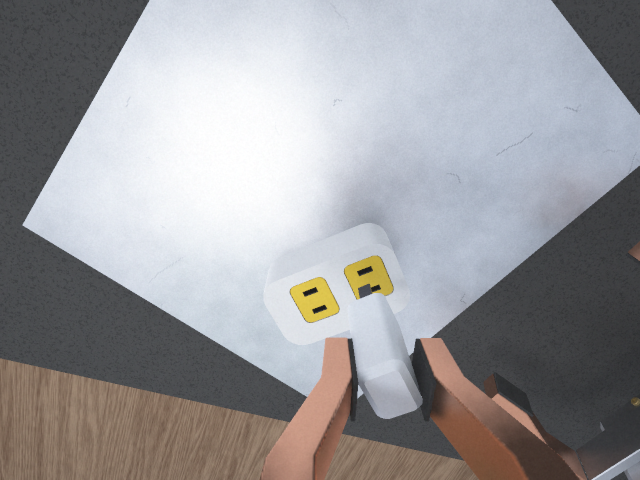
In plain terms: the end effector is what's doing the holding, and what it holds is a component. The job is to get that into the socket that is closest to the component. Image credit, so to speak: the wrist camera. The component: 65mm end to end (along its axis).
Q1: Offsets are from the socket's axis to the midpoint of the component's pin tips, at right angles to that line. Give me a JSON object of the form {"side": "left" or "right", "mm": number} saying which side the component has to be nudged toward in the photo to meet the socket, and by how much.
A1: {"side": "right", "mm": 2}
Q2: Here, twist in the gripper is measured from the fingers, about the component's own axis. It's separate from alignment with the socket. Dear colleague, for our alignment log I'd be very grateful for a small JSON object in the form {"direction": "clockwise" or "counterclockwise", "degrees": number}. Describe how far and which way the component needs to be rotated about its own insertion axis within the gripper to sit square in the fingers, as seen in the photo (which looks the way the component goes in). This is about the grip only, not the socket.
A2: {"direction": "clockwise", "degrees": 27}
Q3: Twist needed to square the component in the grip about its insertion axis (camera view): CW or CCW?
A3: CW
